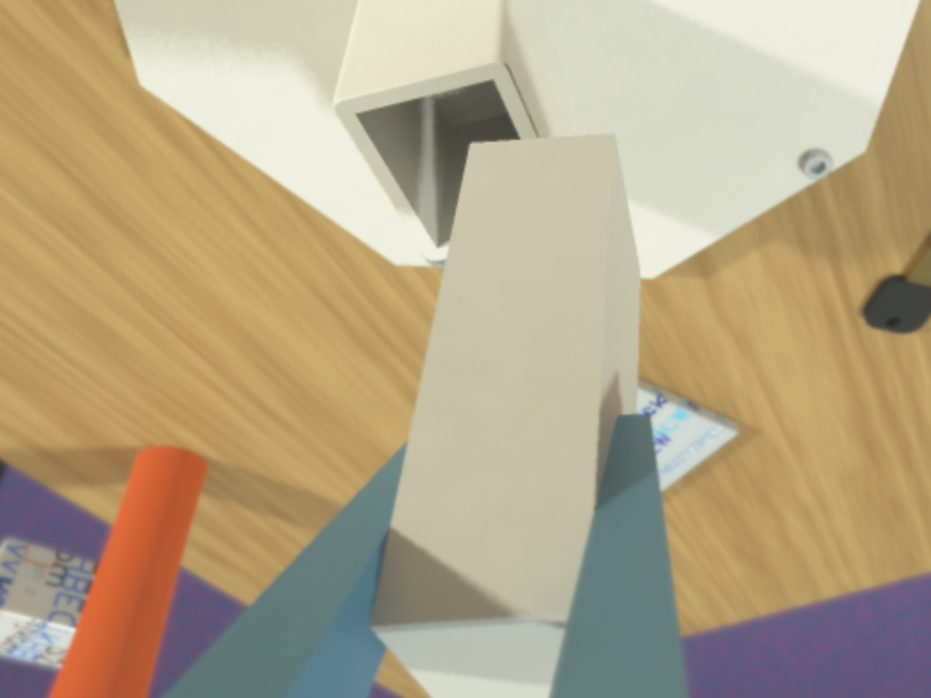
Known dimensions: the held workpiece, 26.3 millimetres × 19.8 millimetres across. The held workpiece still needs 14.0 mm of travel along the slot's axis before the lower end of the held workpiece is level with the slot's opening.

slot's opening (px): (463, 170)
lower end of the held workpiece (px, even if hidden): (561, 208)
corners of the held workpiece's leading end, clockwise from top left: (474, 143), (612, 133), (637, 265), (518, 273)
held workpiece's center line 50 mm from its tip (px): (531, 504)
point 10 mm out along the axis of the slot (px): (459, 211)
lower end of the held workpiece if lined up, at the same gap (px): (457, 229)
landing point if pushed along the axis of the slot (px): (560, 151)
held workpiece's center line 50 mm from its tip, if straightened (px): (567, 493)

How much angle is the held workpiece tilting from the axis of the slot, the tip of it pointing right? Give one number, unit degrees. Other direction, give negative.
4

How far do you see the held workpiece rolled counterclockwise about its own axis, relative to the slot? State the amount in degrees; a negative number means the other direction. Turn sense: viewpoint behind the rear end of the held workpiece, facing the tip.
-8

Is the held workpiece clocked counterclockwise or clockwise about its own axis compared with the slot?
clockwise

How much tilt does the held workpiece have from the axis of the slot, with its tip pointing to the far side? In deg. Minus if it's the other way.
-3

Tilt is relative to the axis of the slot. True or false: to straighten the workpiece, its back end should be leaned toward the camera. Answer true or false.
true

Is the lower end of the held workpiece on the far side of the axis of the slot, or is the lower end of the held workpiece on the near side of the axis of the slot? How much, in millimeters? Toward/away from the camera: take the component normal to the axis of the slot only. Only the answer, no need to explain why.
near side, 5 mm

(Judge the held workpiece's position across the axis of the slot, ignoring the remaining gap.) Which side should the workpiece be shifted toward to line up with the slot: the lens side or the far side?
the far side
